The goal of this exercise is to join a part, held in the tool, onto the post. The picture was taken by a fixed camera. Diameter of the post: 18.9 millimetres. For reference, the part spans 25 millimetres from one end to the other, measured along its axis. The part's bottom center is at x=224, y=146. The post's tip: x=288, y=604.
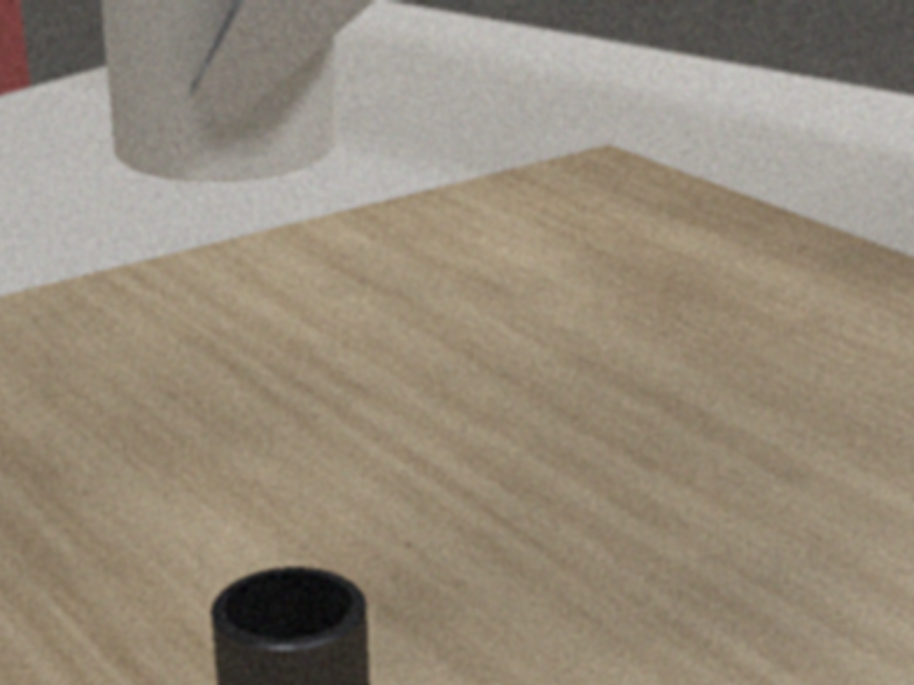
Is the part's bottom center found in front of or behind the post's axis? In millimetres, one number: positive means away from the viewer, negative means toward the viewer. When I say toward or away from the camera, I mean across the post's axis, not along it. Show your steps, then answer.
Bottom at x=224, y=146, post at x=288, y=604
Gap along the axis ≈ 52.3 mm
Pushed straight on, it lands at x=253, y=548
Its miss has a component of 58.4 px away from the viewer
Scale that way ≈ 4.11 px/mm
Offset = 58.4 / 4.11 = 14.2 mm
Answer: +14.2
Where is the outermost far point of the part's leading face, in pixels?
x=223, y=113
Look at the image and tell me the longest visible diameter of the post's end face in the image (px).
157
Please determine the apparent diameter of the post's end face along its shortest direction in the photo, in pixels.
82
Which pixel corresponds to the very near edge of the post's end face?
x=291, y=646
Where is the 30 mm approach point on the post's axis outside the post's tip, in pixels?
x=274, y=376
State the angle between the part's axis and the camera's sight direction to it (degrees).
72
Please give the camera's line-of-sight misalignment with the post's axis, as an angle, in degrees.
59
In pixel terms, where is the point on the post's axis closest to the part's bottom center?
x=261, y=183
